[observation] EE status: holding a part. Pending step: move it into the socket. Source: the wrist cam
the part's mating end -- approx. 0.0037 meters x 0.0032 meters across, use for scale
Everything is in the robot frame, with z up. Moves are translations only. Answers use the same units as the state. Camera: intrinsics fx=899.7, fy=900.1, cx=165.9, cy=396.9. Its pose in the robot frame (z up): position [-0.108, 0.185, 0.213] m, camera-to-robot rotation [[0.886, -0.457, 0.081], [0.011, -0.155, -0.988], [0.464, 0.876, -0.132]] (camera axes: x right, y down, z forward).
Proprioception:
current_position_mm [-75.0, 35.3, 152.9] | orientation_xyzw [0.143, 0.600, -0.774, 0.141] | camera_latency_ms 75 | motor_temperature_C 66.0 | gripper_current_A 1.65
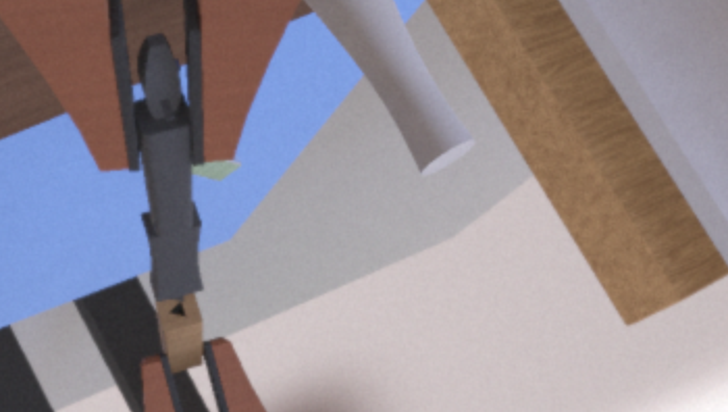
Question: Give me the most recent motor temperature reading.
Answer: 66.0 C
